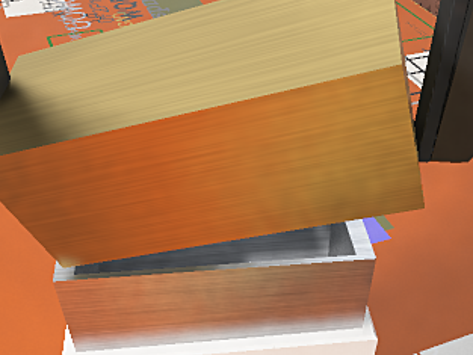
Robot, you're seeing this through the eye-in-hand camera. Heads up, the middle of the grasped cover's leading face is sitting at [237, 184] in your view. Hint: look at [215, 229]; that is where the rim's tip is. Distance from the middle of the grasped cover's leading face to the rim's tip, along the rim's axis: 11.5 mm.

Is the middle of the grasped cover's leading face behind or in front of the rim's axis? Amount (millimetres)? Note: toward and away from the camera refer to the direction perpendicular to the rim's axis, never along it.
2.6 mm in front

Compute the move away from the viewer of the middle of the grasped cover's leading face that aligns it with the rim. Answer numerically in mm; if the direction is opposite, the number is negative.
+2.6

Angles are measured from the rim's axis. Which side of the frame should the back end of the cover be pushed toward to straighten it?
Right

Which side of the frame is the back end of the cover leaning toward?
Left

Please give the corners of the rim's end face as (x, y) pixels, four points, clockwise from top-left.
[65, 203], [350, 187], [376, 258], [52, 281]

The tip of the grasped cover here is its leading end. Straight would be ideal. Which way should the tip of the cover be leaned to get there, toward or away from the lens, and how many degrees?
Toward the lens, 6.1°

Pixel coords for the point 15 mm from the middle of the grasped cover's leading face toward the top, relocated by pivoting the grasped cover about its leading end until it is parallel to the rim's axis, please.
[235, 97]

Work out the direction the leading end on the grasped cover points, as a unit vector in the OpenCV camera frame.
[0.29, 0.57, 0.77]

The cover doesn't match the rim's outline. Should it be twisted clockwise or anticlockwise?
anticlockwise

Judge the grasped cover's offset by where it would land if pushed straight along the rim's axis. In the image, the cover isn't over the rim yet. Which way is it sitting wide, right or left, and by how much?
Right, 3.8 mm

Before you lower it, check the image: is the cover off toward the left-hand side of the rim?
No

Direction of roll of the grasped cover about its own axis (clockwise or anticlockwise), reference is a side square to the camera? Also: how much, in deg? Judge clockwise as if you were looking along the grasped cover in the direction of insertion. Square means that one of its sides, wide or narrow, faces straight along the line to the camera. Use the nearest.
23.0 degrees clockwise

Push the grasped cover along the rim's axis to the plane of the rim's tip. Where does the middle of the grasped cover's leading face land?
[238, 238]

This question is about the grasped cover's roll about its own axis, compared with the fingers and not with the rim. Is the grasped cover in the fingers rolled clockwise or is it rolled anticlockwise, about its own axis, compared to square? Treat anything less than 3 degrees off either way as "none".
none
